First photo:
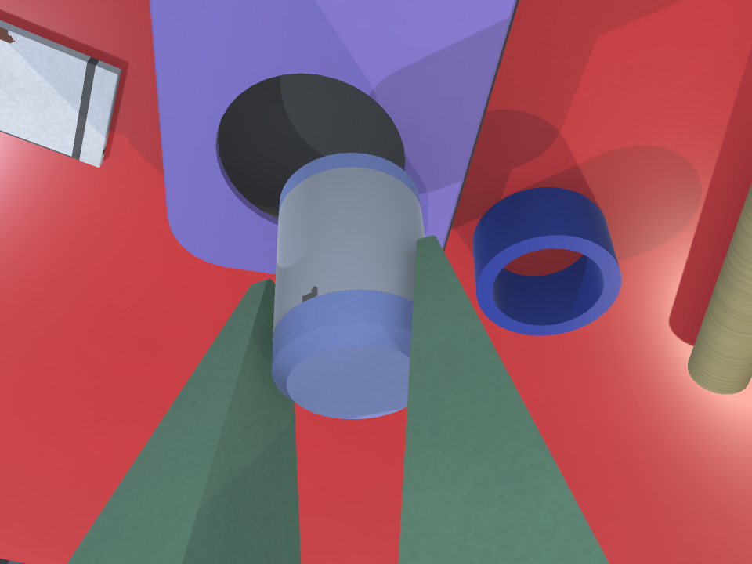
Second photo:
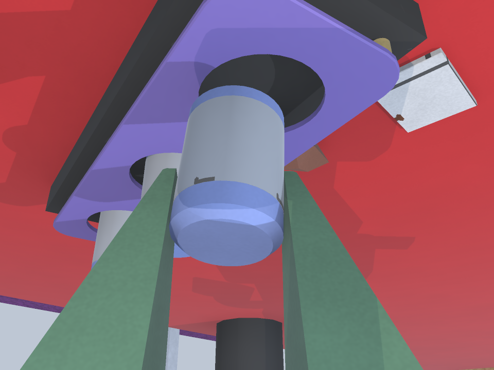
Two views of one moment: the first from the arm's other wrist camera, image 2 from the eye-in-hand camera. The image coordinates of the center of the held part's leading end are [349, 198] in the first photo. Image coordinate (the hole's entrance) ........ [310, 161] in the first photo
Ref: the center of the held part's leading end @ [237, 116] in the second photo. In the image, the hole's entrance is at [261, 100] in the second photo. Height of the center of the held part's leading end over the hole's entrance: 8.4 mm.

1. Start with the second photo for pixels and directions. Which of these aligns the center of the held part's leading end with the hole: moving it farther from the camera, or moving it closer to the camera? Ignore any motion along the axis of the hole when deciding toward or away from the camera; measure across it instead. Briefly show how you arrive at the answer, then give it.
The second photo: leading end at [237, 116], hole at [261, 100]
The first photo: leading end at [349, 198], hole at [310, 161]
Let g be the gap along the axis, d the offset away from the second photo's camera, and s the offset to the right in the second photo
s ≈ -6.1 mm
In the second photo it looks 3.7 mm out along the axis: 0.78 g + 0.63 d + 0.02 s = 3.7
In the first photo it looks 4.5 mm out along the axis: 0.58 g - 0.64 d + 0.51 s = 4.5
Solving: g = 8.4 mm, d = -4.3 mm
So: Farther
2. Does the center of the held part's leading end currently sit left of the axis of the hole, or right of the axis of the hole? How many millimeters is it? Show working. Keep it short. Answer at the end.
Leading end at [237, 116], hole at [261, 100]
Gap along the axis ≈ 8.4 mm
Pushed straight in, it lands at [237, 89]
Its miss has a component of 24.1 px left
Scale that way ≈ 3.95 px/mm
Offset = 24.1 / 3.95 = 6.1 mm
So: Left, 6.1 mm
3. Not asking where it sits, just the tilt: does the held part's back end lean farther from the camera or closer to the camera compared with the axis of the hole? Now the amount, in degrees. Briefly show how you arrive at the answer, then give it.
If it were straight, the held part would be seen about 53° from end-on
It's seen about 45° from end-on
Its back end leans 53 - 45 = 8° closer to the camera, so its leading end points farther from the camera
So: Closer, 8 degrees
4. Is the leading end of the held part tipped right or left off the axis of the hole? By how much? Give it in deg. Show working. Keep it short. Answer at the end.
Leading end at [237, 116]
30 mm back along its center line: [227, 221]
If it were straight, that would be at [235, 231]
The difference has a component of 7.4 px left
At about 4.86 px/mm, that's 7.4 / 4.86 = 1.5 mm
Its back end leans asin(1.5 / 30) = 3° that way, so its leading end points right
So: Right, 3 degrees
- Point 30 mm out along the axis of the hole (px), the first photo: [284, 283]
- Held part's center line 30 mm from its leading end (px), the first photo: [356, 351]
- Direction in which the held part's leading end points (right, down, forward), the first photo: [-0.05, -0.78, 0.63]
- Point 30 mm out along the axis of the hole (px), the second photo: [263, 204]
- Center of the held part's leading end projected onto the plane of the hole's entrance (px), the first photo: [353, 168]
